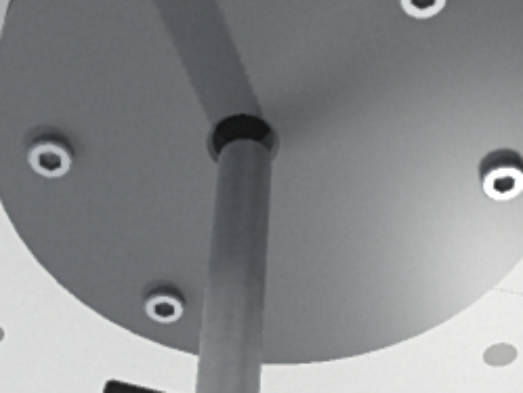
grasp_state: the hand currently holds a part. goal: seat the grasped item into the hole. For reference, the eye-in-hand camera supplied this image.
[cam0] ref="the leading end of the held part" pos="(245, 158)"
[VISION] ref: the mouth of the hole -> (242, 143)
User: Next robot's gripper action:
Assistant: It's lined up and straight, so slide it straight in.
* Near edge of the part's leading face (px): (245, 140)
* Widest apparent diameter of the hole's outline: 62 px
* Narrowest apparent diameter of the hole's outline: 51 px
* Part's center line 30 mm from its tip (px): (230, 347)
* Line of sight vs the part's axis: 36.6°
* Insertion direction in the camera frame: [0.02, -0.77, 0.64]
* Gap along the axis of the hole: 3 mm
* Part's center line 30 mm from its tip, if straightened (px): (240, 349)
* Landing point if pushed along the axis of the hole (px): (245, 142)
